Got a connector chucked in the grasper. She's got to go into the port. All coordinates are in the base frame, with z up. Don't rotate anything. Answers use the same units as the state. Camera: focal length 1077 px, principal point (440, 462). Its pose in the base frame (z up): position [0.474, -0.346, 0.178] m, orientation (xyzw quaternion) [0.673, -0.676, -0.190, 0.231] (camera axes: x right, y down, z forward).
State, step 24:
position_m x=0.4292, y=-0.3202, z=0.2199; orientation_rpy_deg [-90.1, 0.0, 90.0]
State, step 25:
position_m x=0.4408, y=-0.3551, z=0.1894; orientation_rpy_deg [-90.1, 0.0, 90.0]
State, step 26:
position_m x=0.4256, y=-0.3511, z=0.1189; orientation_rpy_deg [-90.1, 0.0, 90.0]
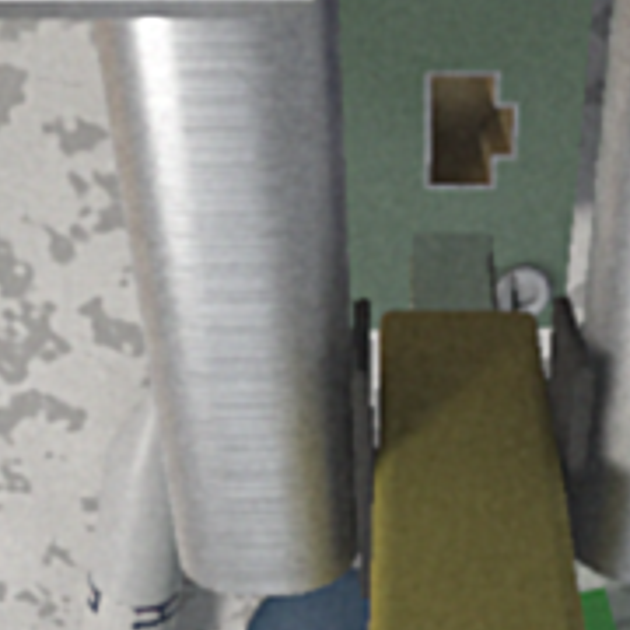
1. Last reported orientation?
[-90.1, 0.0, 90.0]
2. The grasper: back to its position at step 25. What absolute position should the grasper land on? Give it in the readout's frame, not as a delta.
x=0.4408, y=-0.3551, z=0.1894
